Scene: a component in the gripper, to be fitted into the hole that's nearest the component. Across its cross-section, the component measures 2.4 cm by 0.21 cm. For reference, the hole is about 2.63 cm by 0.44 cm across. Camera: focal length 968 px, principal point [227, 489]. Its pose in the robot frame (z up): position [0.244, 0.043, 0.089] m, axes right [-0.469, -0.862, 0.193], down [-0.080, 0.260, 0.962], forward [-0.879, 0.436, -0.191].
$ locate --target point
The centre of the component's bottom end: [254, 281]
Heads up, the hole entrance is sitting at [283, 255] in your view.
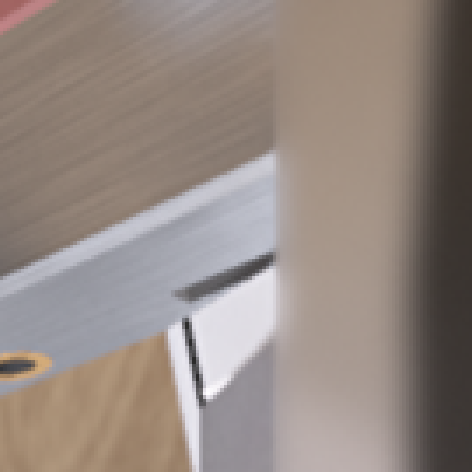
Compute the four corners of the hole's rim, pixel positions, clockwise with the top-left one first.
[169, 293], [393, 200], [407, 214], [189, 303]
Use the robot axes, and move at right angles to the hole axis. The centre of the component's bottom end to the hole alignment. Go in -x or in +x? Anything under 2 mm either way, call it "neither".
-x
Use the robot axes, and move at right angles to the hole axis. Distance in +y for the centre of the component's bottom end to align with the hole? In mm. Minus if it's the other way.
0
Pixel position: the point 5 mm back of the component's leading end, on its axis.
[264, 329]
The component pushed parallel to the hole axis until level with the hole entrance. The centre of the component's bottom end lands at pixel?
[242, 230]
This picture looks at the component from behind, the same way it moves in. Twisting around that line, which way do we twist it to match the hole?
Clockwise.
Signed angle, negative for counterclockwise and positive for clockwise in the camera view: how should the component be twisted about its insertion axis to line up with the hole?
17°
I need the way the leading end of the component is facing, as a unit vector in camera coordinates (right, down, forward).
[-0.19, -0.96, 0.19]
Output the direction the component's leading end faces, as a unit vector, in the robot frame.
[0.00, 0.00, -1.00]
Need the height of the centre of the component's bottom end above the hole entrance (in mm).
6 mm
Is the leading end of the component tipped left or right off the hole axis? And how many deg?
0°
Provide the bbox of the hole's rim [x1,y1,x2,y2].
[169, 200, 407, 303]
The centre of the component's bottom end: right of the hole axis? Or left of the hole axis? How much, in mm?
left, 4 mm
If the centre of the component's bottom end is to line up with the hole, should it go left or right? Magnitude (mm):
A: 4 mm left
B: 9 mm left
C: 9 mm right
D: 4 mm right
D
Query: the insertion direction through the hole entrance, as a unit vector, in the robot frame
[0.00, 0.00, -1.00]
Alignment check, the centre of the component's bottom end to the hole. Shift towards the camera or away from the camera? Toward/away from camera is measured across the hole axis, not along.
away
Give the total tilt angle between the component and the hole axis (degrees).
0°
